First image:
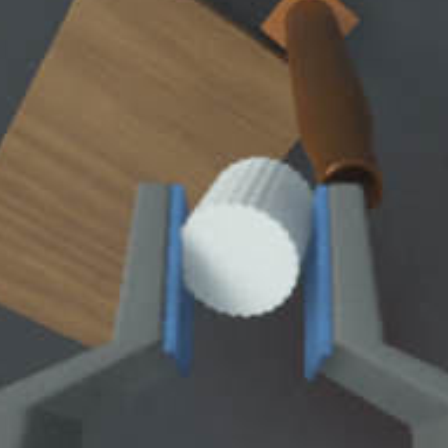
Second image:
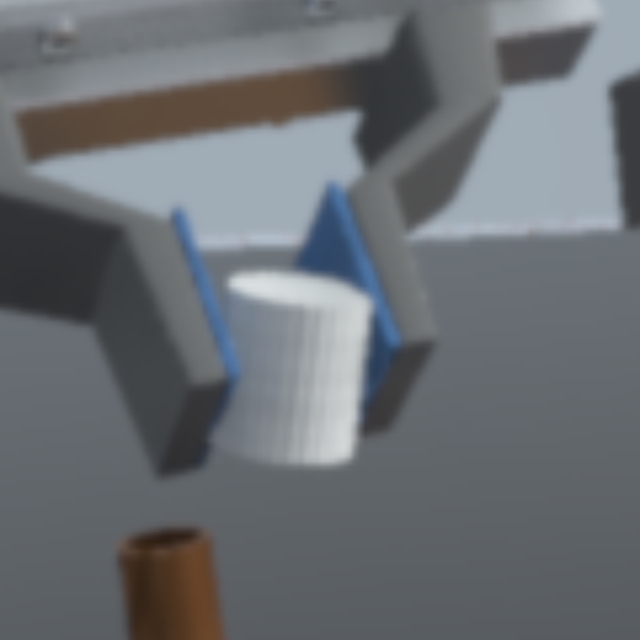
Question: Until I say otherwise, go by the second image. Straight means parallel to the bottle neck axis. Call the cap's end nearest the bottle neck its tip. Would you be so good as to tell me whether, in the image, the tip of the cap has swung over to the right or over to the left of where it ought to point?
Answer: It has swung 13° over to the left.

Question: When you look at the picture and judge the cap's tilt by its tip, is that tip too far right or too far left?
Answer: The tip is too far left.

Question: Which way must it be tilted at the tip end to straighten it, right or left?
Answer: right

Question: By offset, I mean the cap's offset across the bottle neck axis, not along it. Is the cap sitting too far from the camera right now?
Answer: Yes

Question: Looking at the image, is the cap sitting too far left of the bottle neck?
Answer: No

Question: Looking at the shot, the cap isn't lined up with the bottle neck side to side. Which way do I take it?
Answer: Left

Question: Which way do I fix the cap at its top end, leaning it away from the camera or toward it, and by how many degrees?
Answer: Away from the camera, 3°

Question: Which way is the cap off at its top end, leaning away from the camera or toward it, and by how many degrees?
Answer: Toward the camera, 3°

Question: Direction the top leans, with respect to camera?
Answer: Toward the camera.
